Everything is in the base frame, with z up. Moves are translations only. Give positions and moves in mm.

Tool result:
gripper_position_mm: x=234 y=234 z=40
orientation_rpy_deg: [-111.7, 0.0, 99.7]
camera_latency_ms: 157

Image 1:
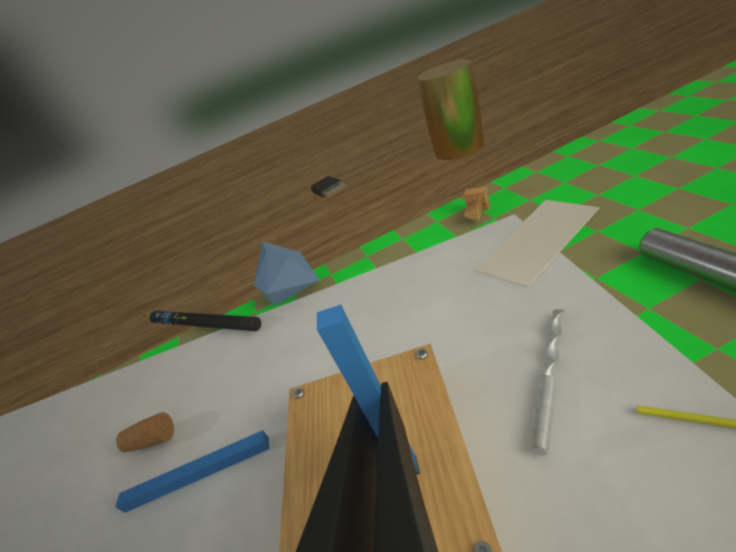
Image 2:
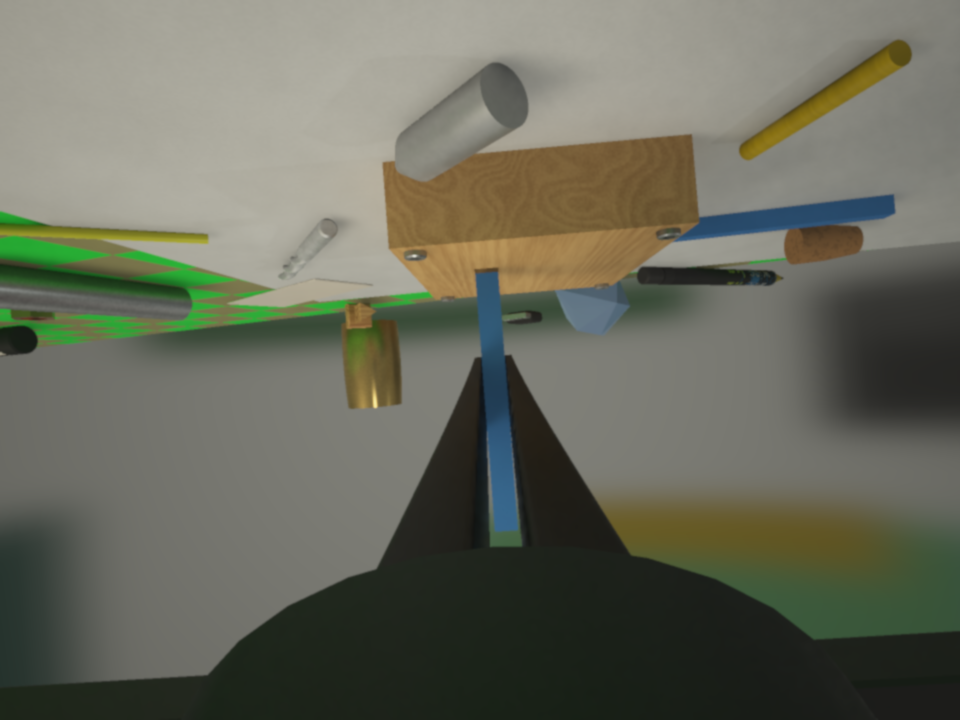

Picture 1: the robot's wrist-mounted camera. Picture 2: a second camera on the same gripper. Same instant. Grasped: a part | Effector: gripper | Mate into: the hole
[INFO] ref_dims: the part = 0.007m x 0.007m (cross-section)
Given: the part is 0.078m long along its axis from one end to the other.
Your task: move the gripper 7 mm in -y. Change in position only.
x=0 y=-7 z=0
